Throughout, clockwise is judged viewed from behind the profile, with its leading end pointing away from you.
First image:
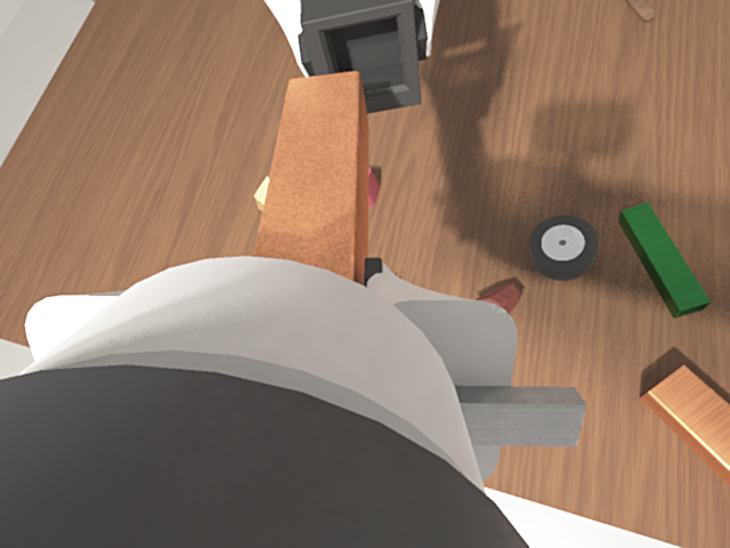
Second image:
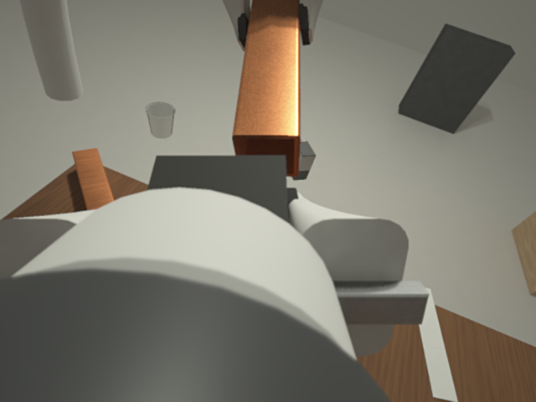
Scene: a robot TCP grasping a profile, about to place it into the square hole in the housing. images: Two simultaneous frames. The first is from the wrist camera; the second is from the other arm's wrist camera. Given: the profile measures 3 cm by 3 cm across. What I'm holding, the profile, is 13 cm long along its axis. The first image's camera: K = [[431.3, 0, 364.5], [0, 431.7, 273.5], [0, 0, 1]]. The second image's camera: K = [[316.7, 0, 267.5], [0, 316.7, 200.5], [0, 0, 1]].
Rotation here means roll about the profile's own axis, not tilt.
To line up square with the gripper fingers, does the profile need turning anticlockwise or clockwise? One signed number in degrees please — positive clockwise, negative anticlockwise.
8
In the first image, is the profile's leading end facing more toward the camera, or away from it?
Away
